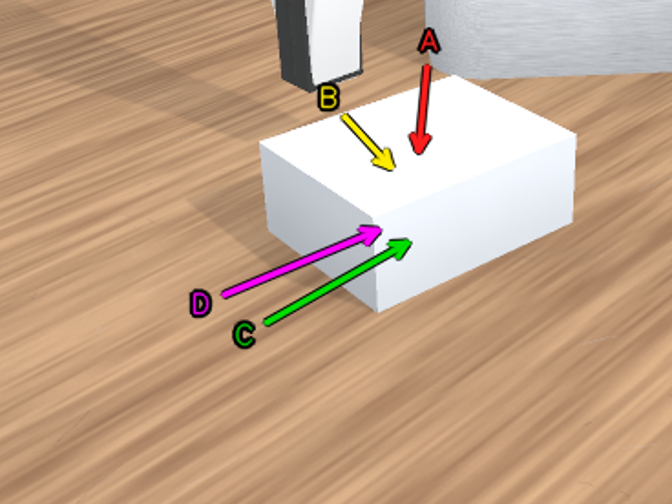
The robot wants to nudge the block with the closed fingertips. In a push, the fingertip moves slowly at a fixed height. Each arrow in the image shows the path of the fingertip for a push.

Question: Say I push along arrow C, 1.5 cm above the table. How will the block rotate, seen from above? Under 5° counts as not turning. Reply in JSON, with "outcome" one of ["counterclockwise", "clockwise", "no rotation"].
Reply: {"outcome": "counterclockwise"}
